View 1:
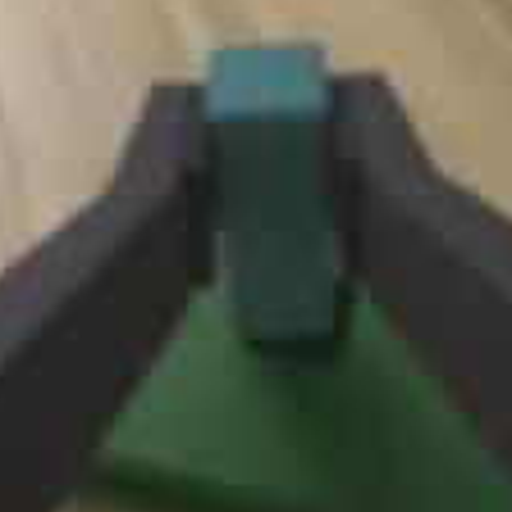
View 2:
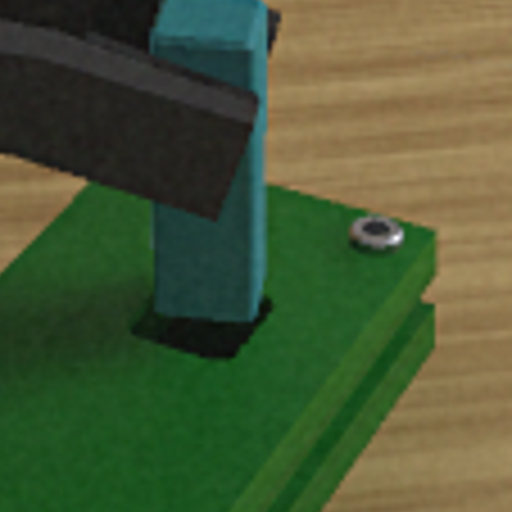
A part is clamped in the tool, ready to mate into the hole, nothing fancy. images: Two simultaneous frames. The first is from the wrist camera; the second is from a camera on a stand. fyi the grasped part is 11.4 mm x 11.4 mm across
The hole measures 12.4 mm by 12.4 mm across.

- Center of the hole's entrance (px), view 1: (299, 313)
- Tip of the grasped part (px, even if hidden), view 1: (281, 301)
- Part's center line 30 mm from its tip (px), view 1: (269, 117)
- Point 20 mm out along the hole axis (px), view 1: (297, 202)
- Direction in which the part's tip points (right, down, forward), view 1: [0.07, 0.70, 0.71]
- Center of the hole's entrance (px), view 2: (200, 315)
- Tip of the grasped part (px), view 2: (210, 293)
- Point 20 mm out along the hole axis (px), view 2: (198, 162)
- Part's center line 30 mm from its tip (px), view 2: (208, 60)
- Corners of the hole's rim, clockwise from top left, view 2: (176, 271), (274, 301), (225, 361), (125, 329)
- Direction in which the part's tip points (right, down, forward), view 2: [0.03, 0.93, 0.37]
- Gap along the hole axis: 1.5 mm
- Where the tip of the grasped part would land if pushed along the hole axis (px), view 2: (210, 305)
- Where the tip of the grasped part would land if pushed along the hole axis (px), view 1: (281, 309)
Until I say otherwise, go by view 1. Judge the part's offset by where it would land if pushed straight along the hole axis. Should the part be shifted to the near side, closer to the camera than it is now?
Yes
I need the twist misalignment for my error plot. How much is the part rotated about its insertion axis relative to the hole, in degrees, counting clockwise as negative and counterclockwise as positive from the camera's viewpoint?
18.2°
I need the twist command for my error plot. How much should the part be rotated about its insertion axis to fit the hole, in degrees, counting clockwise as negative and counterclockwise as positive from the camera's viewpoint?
-18.2°
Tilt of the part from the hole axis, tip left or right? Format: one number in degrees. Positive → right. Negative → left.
0.6
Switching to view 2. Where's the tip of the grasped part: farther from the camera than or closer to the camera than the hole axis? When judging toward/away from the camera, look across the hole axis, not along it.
Farther
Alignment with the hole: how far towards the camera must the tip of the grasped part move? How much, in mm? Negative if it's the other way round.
2.0
